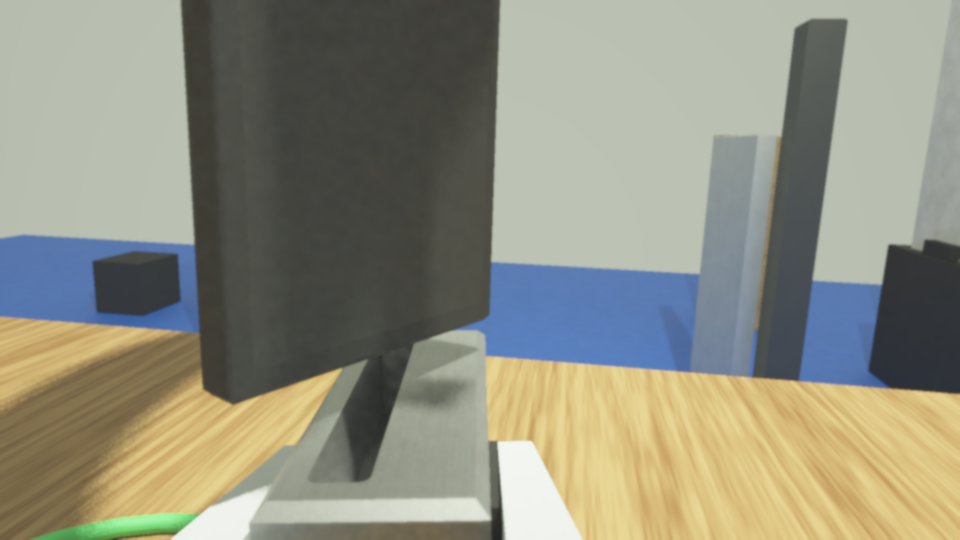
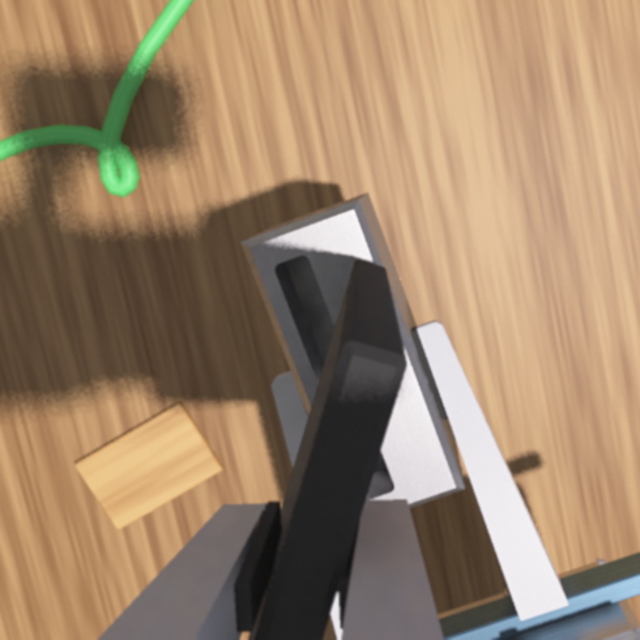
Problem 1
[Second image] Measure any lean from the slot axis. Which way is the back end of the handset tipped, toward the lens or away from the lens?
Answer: Toward the lens
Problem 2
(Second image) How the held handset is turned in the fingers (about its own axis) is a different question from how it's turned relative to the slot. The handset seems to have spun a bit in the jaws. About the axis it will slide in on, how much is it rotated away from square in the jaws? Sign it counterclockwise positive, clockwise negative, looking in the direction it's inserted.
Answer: -18.7°
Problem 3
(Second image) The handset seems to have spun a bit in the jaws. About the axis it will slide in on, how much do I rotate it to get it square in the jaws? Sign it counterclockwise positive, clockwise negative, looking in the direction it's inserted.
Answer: 18.7°
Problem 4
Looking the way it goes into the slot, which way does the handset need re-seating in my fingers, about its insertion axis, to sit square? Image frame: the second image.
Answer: Counterclockwise
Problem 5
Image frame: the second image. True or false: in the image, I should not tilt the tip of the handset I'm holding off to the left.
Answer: True
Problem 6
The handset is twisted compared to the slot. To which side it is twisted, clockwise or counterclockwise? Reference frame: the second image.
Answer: Clockwise
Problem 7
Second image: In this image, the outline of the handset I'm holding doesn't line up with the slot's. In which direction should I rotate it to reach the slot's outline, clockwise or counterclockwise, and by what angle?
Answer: Counterclockwise, 36.7°.
